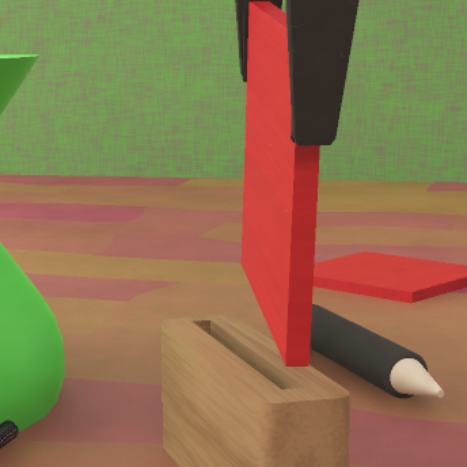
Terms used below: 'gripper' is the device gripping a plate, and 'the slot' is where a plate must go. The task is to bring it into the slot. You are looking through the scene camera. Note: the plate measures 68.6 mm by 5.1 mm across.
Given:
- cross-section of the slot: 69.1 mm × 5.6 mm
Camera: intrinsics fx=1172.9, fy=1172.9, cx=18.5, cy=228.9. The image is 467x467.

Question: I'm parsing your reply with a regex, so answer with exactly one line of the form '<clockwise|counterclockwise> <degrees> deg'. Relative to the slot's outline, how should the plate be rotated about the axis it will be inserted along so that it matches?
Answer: counterclockwise 12 deg
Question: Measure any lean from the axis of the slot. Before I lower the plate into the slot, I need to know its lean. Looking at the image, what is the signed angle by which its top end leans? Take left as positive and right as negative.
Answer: -2°
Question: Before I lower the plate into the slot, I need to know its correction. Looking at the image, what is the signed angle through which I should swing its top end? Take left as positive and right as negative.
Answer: 2°
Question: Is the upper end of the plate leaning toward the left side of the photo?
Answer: No
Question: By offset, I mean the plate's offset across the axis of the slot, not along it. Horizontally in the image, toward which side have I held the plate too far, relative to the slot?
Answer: The right.
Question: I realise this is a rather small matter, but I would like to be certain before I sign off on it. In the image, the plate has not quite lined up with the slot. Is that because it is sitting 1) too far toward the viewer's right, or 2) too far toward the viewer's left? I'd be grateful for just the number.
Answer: 1
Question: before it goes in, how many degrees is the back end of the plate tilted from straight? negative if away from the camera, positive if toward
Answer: +8°
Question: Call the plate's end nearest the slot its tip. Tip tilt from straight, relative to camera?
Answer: 8° away from the camera.
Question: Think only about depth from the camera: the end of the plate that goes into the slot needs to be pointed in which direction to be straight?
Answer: Toward the camera
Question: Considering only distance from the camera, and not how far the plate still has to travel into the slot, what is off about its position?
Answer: It is too close to the camera
